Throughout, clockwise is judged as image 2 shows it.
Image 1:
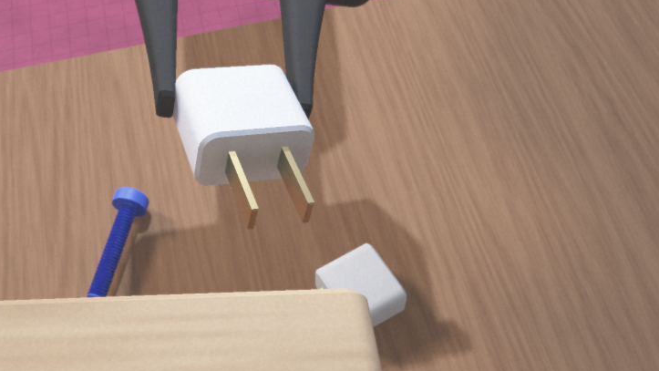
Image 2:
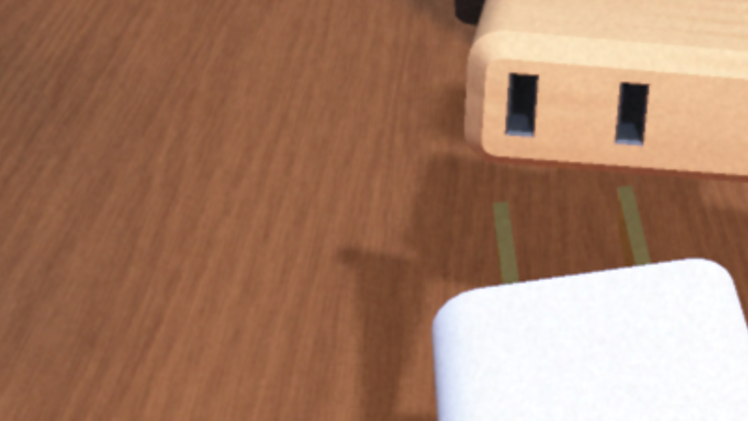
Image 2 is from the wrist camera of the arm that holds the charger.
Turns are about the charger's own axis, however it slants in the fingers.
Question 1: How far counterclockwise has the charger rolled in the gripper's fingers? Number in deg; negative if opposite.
-1
